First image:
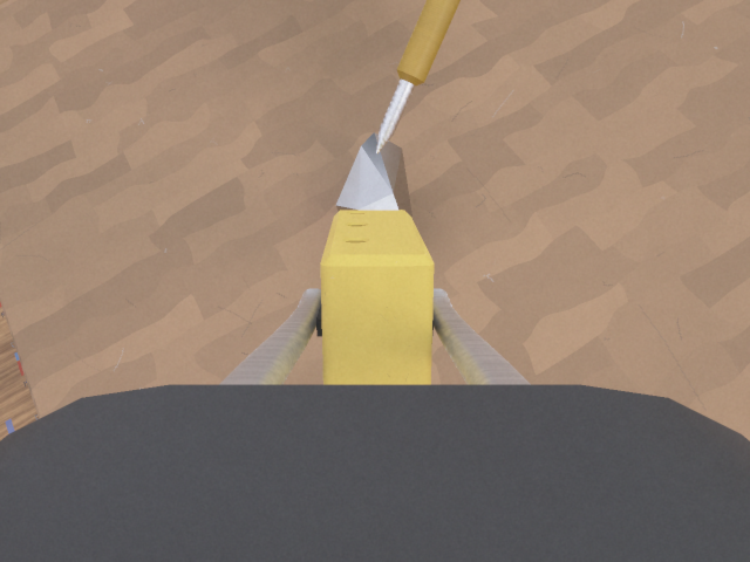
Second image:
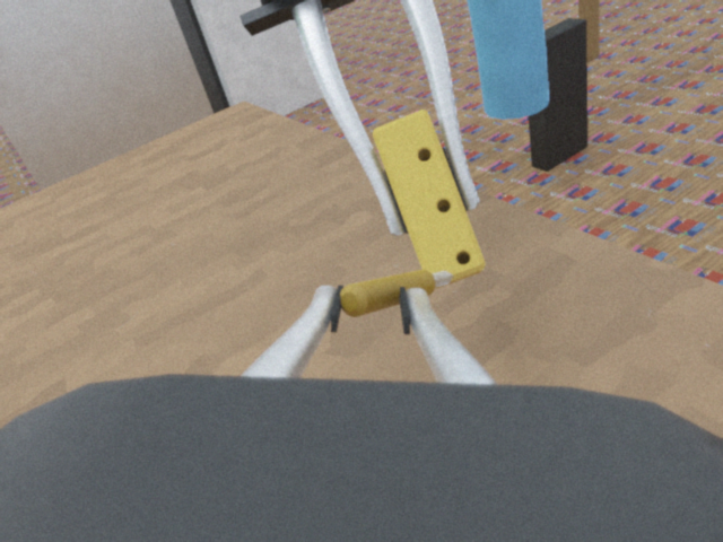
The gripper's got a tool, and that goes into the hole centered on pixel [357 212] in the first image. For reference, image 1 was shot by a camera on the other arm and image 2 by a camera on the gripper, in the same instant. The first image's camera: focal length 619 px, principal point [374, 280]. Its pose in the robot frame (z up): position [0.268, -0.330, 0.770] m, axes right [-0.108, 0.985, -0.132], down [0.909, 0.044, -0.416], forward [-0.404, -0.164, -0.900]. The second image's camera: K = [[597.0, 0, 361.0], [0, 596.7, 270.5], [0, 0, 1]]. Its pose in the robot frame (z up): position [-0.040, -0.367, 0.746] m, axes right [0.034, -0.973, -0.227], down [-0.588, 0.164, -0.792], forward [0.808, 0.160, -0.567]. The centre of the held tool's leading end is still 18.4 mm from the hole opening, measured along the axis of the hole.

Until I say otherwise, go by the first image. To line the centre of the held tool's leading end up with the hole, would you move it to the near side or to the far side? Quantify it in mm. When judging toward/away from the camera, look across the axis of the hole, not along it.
Near side, 6 mm

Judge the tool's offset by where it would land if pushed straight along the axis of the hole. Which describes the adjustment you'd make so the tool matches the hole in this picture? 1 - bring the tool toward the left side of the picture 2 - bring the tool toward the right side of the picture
1

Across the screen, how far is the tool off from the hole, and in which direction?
6 mm to the right

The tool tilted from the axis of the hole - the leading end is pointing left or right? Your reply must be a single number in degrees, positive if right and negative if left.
-24

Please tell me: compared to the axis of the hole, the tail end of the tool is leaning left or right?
Right
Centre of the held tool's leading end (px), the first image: [376, 153]
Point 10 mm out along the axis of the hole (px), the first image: [357, 181]
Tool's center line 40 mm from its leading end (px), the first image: [428, 34]
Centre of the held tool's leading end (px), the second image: [453, 275]
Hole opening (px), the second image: [463, 258]
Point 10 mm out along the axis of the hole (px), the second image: [463, 256]
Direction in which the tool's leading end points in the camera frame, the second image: [0.53, -0.09, 0.84]
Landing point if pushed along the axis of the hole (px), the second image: [453, 277]
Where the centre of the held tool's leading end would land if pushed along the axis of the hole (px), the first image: [376, 209]
